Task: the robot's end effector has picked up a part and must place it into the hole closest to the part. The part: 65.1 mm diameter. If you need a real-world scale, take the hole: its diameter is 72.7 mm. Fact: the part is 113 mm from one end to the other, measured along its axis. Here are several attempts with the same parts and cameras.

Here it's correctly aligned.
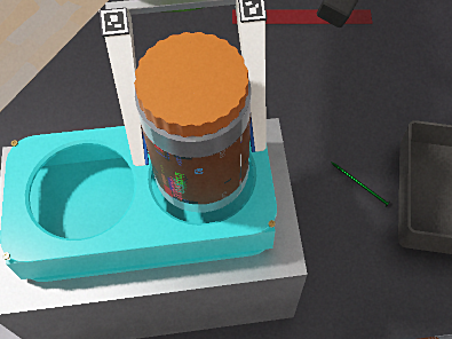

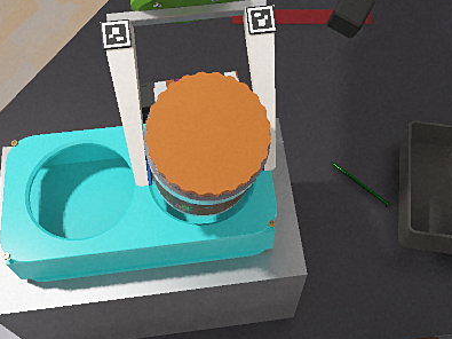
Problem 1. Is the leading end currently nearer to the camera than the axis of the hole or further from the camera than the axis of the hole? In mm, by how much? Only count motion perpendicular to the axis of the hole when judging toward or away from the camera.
7.3 mm nearer
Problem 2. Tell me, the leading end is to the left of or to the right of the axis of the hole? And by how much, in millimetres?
0.5 mm right
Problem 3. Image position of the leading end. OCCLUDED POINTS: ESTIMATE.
(202, 168)
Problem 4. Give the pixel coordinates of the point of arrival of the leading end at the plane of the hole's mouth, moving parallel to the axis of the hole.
(204, 183)

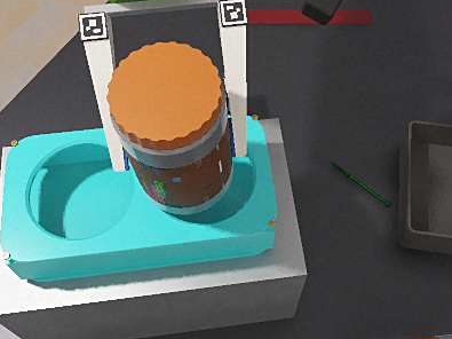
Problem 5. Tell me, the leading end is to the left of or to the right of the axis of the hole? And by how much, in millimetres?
10.7 mm left
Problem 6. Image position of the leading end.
(186, 171)
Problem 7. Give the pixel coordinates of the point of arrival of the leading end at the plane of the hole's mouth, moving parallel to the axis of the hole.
(187, 173)

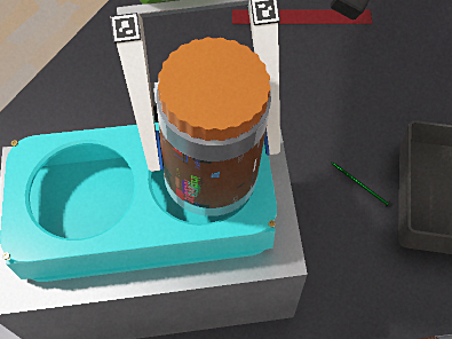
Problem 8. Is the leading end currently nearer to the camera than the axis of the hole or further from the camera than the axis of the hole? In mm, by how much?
1.7 mm nearer
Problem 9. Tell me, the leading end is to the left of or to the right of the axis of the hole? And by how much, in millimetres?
5.9 mm right
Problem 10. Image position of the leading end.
(210, 173)
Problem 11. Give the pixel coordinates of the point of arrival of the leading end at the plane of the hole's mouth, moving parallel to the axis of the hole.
(210, 175)

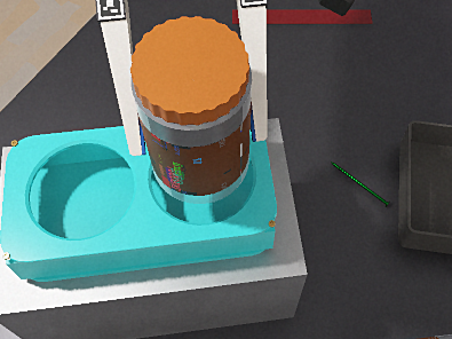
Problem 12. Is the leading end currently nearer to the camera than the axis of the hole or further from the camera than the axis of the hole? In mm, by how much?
0.1 mm nearer
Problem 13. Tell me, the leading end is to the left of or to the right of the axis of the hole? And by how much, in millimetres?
0.0 mm
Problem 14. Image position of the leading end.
(200, 160)
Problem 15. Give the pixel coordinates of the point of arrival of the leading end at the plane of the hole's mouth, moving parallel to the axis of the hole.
(202, 174)

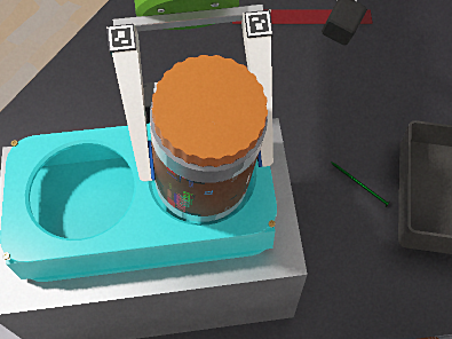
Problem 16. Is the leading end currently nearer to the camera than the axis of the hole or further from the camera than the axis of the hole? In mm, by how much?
4.5 mm nearer
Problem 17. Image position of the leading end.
(202, 177)
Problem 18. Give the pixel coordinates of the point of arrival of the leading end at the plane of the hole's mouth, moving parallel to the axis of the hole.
(202, 179)

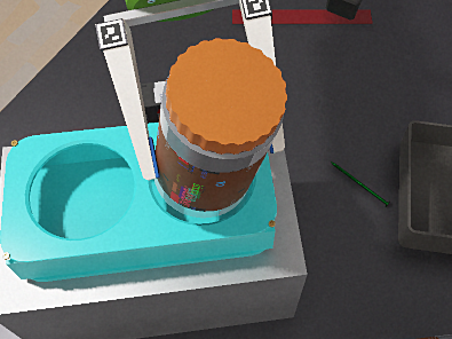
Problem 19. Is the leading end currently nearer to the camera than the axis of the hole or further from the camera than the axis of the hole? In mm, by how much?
9.3 mm nearer
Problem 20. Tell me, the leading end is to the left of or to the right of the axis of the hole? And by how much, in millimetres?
0.1 mm right
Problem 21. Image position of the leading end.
(202, 171)
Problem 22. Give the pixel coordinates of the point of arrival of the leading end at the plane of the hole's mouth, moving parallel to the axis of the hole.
(203, 185)

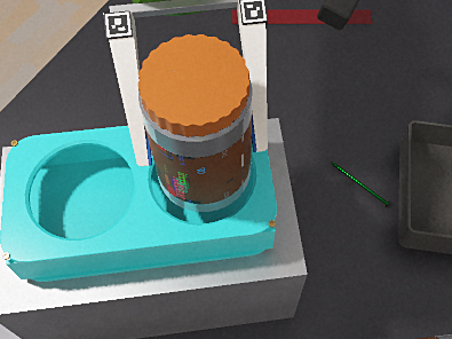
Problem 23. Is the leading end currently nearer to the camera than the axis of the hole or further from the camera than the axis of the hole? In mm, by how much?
2.4 mm further
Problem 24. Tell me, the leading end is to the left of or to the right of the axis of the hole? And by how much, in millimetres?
1.7 mm right
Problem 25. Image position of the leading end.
(204, 170)
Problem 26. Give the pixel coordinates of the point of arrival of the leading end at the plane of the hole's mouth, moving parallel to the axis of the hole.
(204, 170)
